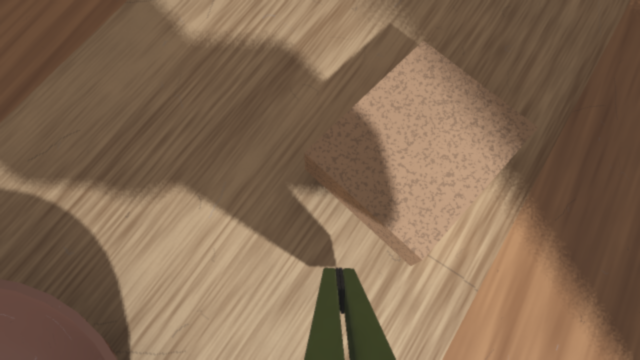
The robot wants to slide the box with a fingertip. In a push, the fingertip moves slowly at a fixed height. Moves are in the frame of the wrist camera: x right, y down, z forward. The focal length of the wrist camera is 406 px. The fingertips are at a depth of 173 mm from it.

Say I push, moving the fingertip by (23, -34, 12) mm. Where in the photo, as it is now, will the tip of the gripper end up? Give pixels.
(387, 198)

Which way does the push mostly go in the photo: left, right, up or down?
up

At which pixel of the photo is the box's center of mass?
(417, 149)

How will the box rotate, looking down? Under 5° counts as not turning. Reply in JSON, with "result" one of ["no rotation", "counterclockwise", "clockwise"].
{"result": "no rotation"}
